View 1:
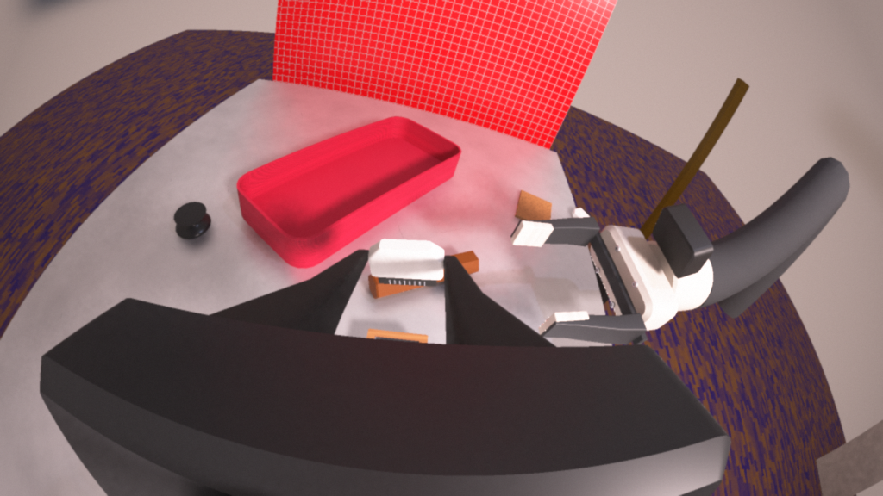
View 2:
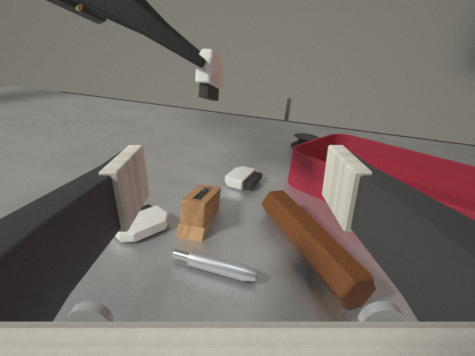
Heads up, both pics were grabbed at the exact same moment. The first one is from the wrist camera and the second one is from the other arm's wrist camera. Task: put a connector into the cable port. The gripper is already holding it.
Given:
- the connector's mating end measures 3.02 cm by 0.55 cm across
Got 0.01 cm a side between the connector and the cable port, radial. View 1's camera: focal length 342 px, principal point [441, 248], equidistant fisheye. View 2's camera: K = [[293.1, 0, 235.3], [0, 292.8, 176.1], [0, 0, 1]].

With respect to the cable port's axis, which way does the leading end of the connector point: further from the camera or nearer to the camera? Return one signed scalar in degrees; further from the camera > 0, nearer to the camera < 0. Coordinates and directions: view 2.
-3

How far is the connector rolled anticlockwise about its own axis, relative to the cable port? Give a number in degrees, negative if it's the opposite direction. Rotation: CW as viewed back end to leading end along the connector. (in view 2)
2

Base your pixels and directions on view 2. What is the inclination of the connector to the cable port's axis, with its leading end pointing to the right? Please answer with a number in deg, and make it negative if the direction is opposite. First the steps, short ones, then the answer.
Leading end at [209, 99]
20 mm back along its center line: [211, 66]
If it were straight, that would be at [211, 66]
The difference has a component of 0.7 px to the left
At about 1.6 px/mm, that's 0.7 / 1.6 = 0.4 mm
Its back end leans asin(0.4 / 20) = 1° that way, so its leading end points to the right
Answer: 1

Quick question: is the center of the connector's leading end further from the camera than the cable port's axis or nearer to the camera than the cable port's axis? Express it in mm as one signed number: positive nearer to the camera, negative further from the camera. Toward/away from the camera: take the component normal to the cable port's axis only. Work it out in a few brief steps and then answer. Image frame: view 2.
View 2: leading end at [209, 99], cable port at [202, 192]
View 1: leading end at [407, 281], cable port at [396, 342]
Let g be the gap along the axis, d the offset away from view 2's camera, and s the offset to the right in view 2
s ≈ -1.1 mm
In view 2 it looks 60.3 mm out along the axis: 0.95 g + 0.31 d = 60.3
In view 1 it looks 7.7 mm across the axis (right is positive): -1.0 d - 0.1 s = 7.7
Solving: g = 66.0 mm, d = -7.6 mm
Answer: 7.6
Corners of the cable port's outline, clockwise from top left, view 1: [375, 336], [419, 341], [418, 348], [373, 343]
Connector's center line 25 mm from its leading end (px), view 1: [405, 249]
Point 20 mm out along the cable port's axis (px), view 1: [395, 327]
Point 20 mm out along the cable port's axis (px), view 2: [205, 166]
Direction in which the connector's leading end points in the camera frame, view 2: [-0.08, 0.98, 0.20]
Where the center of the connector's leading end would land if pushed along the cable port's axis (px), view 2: [201, 196]
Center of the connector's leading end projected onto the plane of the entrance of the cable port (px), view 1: [407, 342]

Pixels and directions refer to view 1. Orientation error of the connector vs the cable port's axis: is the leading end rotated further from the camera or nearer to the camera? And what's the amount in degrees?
Further, 2°
